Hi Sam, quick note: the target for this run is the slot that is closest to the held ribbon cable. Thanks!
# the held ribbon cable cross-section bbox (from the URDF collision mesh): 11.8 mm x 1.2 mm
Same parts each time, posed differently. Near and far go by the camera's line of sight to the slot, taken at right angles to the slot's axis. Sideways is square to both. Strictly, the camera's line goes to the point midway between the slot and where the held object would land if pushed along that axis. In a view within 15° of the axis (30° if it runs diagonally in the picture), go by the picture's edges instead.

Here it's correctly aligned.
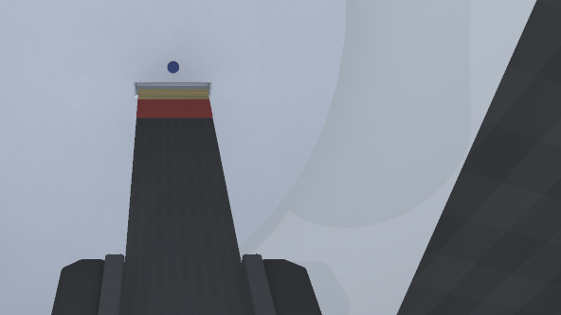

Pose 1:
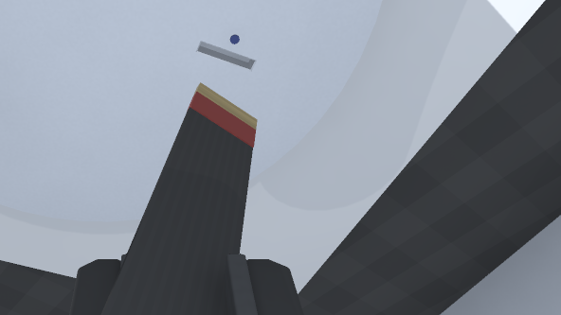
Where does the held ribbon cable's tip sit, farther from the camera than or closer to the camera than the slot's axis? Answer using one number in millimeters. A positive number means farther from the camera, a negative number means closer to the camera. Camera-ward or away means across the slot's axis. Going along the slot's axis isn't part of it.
-3.5
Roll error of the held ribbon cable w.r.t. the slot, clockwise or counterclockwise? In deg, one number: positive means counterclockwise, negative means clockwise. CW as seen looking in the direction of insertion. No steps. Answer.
-10
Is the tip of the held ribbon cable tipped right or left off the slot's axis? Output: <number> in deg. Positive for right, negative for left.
10
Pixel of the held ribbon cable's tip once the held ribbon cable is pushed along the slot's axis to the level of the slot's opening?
(215, 43)

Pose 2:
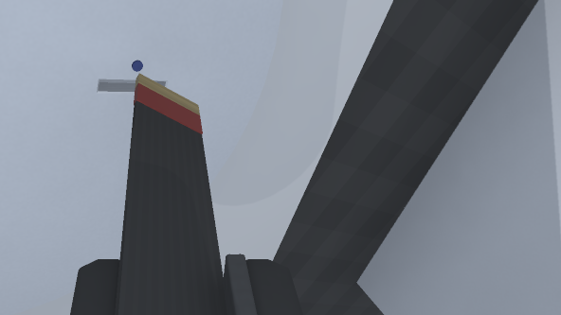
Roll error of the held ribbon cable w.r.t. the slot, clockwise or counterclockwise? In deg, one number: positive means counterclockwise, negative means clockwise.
-19
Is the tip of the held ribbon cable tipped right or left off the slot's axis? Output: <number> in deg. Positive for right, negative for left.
15
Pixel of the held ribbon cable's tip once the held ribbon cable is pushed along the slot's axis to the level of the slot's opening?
(154, 74)

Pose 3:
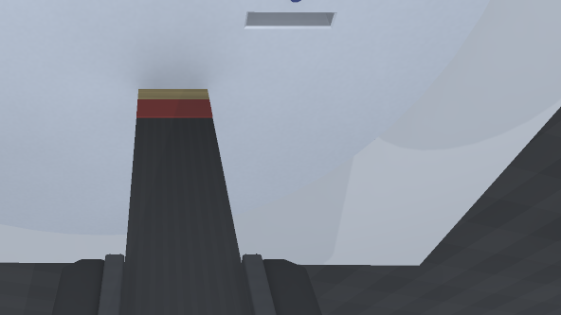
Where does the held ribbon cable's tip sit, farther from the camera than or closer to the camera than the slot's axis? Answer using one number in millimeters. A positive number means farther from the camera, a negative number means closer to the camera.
9.4
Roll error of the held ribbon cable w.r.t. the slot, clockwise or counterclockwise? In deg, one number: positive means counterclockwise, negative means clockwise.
0
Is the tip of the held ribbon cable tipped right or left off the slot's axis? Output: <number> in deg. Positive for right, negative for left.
-4
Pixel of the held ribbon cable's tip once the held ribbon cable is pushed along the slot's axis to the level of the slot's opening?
(172, 88)

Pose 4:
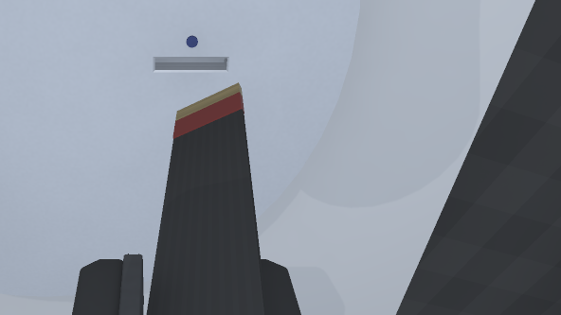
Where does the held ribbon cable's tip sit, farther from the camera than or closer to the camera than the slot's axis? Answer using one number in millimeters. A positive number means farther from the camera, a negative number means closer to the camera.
4.7
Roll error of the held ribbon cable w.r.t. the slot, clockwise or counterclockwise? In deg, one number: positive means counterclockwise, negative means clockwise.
29
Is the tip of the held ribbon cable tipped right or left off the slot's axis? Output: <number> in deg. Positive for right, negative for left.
5
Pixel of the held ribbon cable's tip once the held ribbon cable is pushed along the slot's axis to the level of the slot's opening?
(205, 86)

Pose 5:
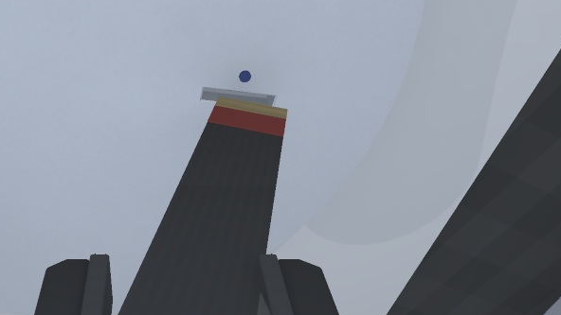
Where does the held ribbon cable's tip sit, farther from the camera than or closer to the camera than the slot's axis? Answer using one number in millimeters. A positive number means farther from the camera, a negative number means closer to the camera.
1.2
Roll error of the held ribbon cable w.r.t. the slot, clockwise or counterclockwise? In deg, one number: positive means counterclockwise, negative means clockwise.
4
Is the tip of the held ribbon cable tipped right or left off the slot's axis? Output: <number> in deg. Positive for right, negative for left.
16
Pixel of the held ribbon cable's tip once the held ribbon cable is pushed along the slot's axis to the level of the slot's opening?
(249, 100)

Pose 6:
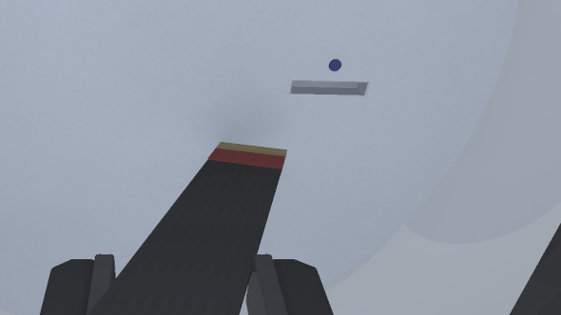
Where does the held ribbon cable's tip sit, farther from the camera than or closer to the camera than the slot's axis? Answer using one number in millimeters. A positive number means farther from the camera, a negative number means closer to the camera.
1.4
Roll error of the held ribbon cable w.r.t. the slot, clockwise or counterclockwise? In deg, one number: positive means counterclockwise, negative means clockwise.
1
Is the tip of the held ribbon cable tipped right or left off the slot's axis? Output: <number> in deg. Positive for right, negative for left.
10
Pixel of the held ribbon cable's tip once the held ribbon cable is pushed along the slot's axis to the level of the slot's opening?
(250, 143)

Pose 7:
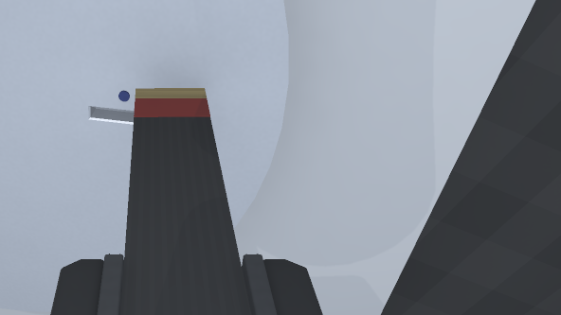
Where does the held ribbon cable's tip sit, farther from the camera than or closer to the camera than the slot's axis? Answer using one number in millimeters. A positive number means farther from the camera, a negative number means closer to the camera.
-8.6
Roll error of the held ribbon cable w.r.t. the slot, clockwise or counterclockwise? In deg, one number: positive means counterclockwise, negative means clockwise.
3
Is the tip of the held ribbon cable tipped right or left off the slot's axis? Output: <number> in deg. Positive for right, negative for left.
-9
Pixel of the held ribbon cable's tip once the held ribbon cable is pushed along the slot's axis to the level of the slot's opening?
(170, 88)
